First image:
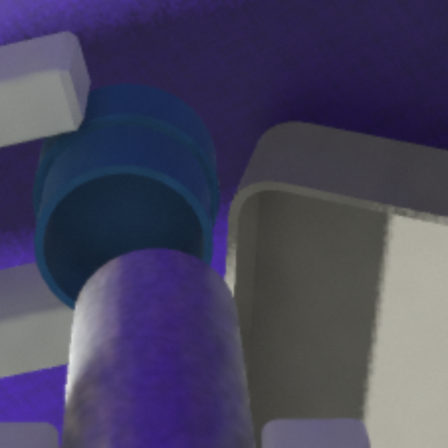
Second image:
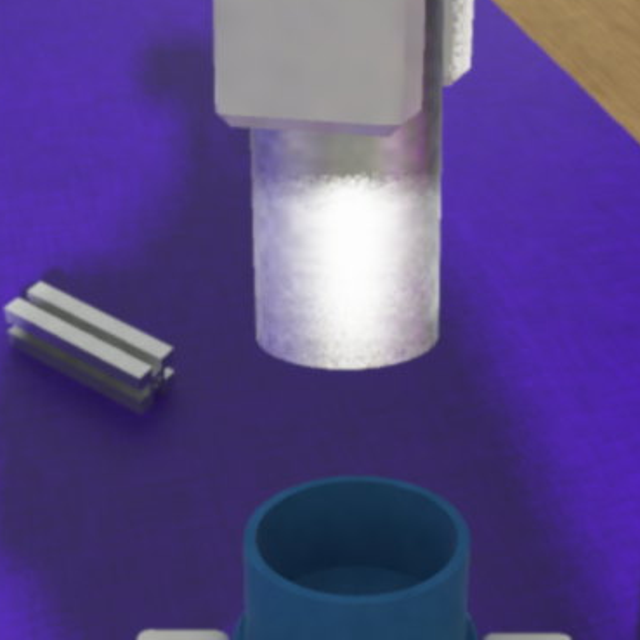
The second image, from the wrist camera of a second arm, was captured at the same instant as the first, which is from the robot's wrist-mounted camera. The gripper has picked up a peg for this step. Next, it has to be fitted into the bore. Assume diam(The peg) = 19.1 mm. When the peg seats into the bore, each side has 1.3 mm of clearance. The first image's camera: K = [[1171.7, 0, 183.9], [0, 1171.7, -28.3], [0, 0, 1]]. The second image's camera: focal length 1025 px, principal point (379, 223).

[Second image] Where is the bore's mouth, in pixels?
(357, 533)
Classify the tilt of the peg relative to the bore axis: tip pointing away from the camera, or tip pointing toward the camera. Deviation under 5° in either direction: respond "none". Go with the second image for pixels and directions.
none
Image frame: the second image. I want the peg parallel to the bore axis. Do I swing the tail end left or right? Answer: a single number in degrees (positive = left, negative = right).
-1
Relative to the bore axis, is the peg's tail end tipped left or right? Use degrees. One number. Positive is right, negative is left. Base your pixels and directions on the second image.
-1
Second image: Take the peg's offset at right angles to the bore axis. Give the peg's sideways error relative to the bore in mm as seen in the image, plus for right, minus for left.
-1.2 mm
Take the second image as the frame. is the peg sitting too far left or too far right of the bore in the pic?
too far left
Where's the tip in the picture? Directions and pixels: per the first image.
(155, 321)
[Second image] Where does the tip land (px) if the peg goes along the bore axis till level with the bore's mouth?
(345, 508)
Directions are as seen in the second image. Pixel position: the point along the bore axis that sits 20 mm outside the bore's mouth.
(359, 359)
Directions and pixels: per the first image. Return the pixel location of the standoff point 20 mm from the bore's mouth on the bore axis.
(119, 335)
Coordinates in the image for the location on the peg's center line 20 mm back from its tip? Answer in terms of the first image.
(158, 435)
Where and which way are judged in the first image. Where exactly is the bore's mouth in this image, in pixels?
(123, 246)
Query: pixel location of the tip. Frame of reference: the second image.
(347, 333)
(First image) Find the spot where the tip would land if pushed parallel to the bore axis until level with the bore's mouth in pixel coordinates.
(156, 230)
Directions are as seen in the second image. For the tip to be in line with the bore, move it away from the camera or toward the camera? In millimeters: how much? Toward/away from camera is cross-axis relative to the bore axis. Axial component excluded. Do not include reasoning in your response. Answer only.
toward, 4.8 mm
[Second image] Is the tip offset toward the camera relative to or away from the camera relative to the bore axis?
away
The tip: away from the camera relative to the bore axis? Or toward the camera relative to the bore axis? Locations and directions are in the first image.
toward
